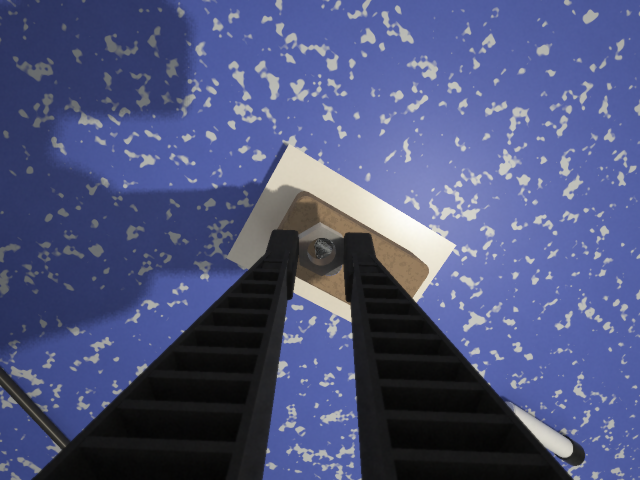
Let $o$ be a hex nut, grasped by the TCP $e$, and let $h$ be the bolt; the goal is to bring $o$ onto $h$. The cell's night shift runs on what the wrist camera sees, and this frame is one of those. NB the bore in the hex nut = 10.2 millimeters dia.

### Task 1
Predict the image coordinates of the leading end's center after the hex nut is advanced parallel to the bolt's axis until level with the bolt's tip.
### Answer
(319, 243)
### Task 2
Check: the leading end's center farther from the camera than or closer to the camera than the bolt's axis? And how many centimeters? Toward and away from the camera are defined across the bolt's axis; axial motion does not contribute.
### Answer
0.98 cm closer
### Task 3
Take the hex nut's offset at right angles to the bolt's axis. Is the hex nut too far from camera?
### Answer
No
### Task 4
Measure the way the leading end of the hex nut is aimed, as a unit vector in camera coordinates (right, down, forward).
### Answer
[-0.07, -0.23, 0.97]
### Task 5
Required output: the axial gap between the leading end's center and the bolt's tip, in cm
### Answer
0.38
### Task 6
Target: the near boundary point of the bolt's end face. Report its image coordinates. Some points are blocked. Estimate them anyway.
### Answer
(327, 253)
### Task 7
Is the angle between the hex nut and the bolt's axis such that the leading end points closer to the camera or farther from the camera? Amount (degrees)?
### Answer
0.9° farther
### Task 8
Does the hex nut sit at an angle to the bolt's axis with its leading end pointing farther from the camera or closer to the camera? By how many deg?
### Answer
0.9° farther
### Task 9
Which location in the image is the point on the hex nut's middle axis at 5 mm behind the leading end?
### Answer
(320, 249)
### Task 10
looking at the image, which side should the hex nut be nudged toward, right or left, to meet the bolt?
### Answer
right
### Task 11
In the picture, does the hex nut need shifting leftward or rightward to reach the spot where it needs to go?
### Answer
It needs shifting rightward.
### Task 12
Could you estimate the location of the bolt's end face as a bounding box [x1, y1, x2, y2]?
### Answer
[318, 253, 342, 275]
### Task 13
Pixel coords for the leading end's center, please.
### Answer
(319, 245)
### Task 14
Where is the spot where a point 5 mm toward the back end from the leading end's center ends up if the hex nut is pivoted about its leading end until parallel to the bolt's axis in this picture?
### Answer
(320, 249)
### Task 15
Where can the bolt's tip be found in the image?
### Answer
(330, 264)
